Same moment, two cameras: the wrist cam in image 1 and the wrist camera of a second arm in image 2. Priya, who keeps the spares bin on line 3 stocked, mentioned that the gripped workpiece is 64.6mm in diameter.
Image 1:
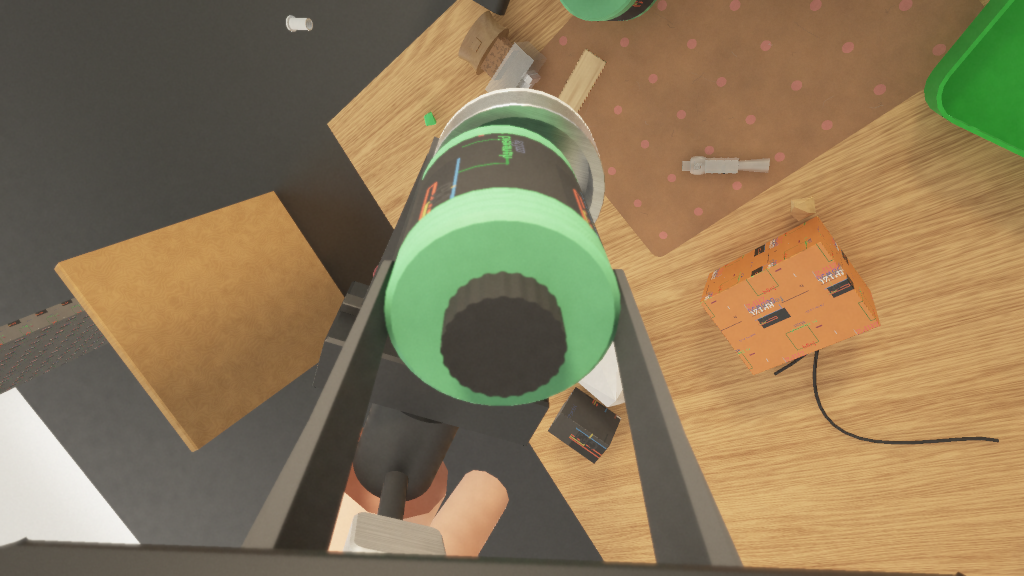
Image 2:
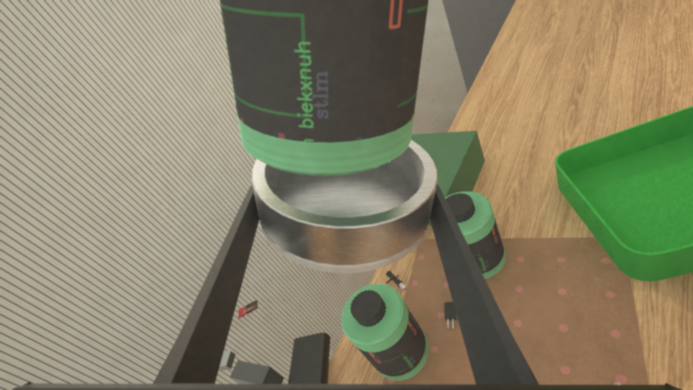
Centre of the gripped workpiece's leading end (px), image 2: [326, 136]
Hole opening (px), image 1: [516, 194]
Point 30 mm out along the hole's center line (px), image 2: [344, 96]
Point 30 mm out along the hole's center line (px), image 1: [515, 227]
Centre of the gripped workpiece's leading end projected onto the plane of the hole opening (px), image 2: [327, 166]
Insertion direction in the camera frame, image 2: [0.00, 0.79, 0.61]

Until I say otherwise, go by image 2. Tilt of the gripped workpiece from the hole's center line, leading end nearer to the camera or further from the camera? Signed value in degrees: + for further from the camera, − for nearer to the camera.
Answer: -4

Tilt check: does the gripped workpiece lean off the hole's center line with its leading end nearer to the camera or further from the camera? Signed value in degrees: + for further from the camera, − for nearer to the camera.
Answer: -4
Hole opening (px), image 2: [344, 165]
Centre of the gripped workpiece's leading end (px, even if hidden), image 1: [499, 204]

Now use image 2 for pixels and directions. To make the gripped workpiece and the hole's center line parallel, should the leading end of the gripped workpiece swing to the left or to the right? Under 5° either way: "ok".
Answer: ok
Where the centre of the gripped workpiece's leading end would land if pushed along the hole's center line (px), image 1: [500, 190]

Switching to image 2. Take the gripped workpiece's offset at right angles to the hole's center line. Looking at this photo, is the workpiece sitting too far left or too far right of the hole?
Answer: It's sitting too far left.

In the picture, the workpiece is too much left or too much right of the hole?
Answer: Too much left
